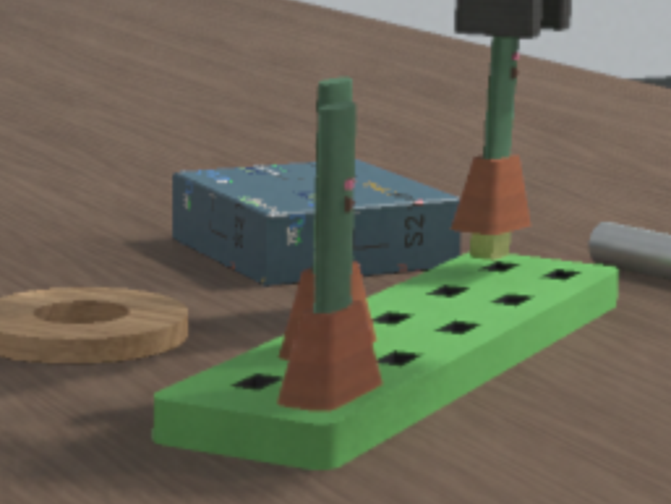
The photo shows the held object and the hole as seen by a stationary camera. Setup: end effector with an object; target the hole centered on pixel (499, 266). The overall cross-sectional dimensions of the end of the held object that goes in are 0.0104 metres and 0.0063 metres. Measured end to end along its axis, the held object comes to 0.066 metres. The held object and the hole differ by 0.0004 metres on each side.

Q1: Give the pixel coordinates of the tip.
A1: (489, 256)
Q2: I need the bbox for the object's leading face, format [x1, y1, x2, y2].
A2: [470, 252, 507, 260]
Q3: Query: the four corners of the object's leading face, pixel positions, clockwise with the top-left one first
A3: (470, 257), (486, 252), (507, 255), (492, 260)
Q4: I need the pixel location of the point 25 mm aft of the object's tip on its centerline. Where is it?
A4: (496, 157)
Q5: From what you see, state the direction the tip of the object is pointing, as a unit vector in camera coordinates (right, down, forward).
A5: [-0.08, 1.00, 0.03]
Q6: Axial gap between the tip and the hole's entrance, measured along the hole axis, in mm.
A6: 4 mm
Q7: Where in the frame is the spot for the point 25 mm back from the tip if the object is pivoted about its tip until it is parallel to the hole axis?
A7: (492, 158)
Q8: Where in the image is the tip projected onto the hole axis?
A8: (500, 250)
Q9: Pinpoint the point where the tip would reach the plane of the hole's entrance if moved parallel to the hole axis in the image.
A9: (488, 272)
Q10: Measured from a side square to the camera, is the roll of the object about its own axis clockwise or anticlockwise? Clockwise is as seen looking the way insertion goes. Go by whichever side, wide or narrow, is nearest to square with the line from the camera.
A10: Clockwise
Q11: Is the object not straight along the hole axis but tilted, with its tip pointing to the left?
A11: Yes
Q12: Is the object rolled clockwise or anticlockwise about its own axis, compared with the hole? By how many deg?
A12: Unclear from this view: somewhere between 13.0° clockwise and 17.0° anticlockwise. A closer look or another angle would help.
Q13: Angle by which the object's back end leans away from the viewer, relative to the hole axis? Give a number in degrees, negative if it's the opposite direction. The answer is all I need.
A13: 3.4
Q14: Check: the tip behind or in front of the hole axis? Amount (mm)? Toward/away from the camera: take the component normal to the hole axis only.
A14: Can't tell exactly from this view: probably between 18 mm in front and 5 mm in front. I'd look again from closer, or from another side.
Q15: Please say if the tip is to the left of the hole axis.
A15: Yes
